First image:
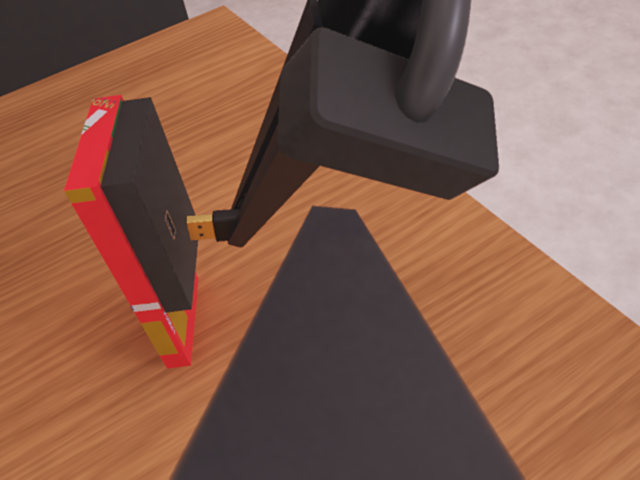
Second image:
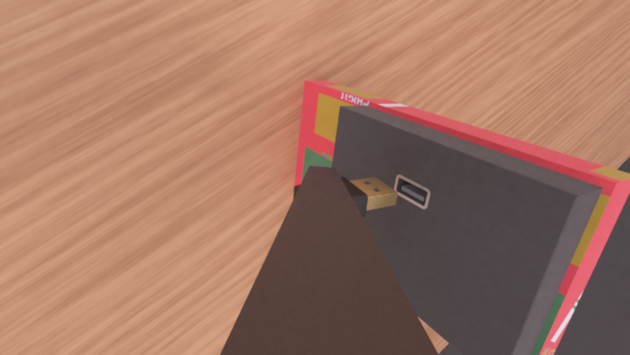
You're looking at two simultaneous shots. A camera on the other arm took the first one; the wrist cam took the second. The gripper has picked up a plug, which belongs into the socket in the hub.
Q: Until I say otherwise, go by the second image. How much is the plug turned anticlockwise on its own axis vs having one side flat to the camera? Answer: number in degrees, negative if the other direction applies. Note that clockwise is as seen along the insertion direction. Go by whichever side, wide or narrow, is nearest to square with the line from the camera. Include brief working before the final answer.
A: Across its tip, its midline runs from [384, 196] to [386, 184]
Square to the camera, that would run from [386, 197] to [384, 183]
So it's rolled about 32° clockwise
So: -32
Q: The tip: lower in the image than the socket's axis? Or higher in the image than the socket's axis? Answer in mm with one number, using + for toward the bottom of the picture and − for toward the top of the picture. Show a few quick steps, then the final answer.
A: Tip at [385, 190], socket at [411, 191]
Gap along the axis ≈ 7.4 mm
Pushed straight in, it lands at [401, 187]
Its miss has a component of 5.8 px toward the top of the picture
Scale that way ≈ 3.08 px/mm
Offset = 5.8 / 3.08 = 1.9 mm
So: -1.9
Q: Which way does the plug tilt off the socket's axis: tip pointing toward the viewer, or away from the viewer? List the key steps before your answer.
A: Tip at [385, 190]
10 mm back along its center line: [359, 194]
If it were straight, that would be at [361, 195]
The difference has a component of 2.4 px away from the viewer
At about 2.1 px/mm, that's 2.4 / 2.1 = 1.1 mm
Its tail end leans asin(1.1 / 10) = 6° that way, so its tip points toward the viewer
So: toward
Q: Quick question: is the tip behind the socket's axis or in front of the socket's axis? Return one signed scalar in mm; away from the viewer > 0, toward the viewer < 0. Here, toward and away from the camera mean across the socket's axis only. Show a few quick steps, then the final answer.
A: The second image: tip at [385, 190], socket at [411, 191]
The first image: tip at [188, 228], socket at [170, 224]
Let g be the gap along the axis, d the offset away from the second image's camera, and s the offset downward in the second image
s ≈ -1.9 mm
In the second image it looks 7.8 mm out along the axis: 0.68 g + 0.73 d + 0.01 s = 7.8
In the first image it looks 8.0 mm out along the axis: 0.96 g + 0.26 d + 0.06 s = 8.0
Solving: g = 7.4 mm, d = 3.8 mm
So: 3.8
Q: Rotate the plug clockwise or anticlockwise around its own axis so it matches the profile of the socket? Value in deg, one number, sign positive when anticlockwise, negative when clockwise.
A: 1
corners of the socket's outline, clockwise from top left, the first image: [167, 211], [174, 230], [173, 237], [165, 219]
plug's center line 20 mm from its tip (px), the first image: [231, 225]
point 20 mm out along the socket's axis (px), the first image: [212, 219]
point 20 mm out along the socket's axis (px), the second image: [364, 201]
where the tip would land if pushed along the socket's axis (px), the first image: [173, 230]
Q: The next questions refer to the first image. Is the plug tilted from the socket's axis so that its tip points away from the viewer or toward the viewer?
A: toward
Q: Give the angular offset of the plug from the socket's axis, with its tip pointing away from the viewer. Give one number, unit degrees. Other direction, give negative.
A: -6
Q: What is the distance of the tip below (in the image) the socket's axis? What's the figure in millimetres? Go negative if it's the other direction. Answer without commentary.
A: 2.7
